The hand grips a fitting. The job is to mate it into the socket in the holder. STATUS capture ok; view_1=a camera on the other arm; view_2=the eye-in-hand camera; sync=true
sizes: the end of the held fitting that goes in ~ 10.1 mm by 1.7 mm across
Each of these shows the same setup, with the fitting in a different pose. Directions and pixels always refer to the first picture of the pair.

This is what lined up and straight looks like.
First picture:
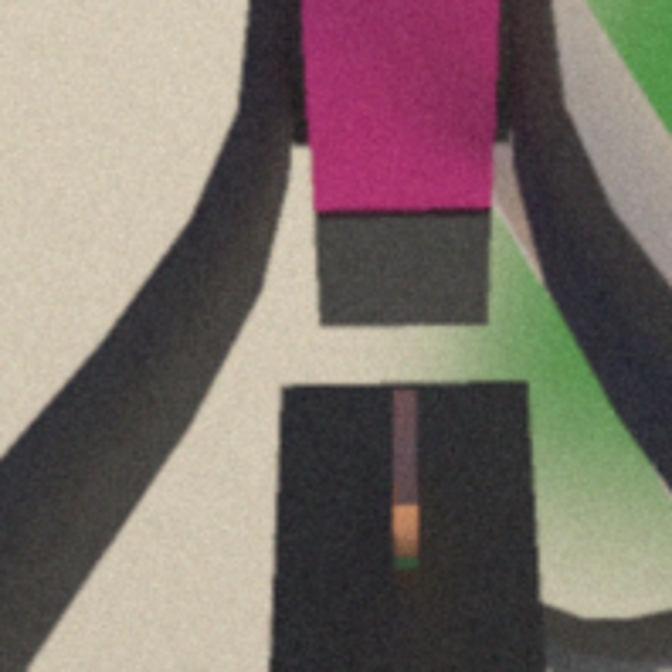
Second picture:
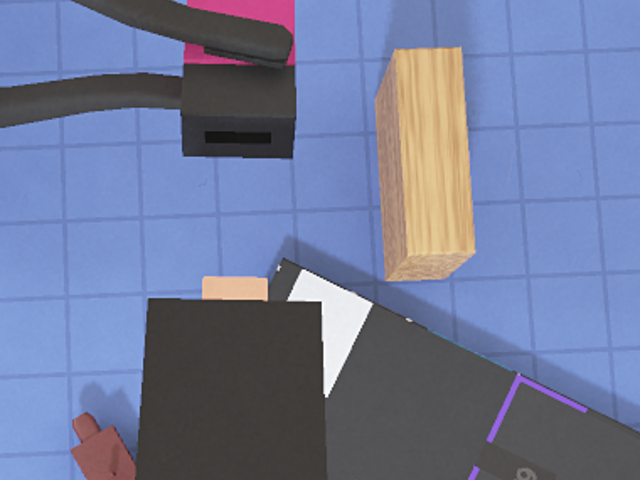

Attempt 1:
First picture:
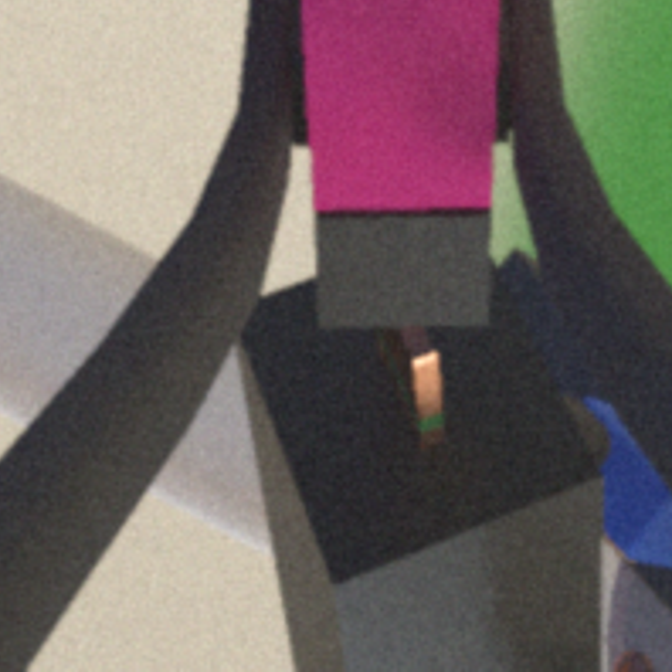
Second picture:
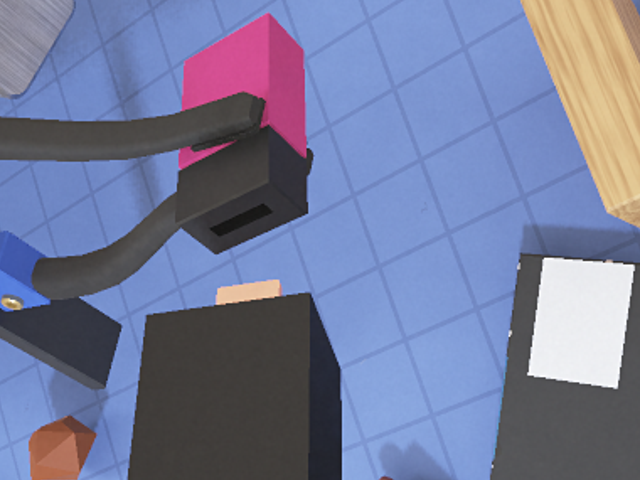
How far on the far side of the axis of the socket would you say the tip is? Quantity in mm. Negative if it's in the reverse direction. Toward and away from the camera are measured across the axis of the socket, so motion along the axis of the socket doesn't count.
+1.7
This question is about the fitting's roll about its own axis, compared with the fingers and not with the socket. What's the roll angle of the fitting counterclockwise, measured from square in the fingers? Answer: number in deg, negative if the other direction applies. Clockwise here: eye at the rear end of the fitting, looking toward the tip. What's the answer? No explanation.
+17
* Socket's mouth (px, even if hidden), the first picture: x=402, y=206
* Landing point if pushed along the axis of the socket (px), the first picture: x=398, y=185
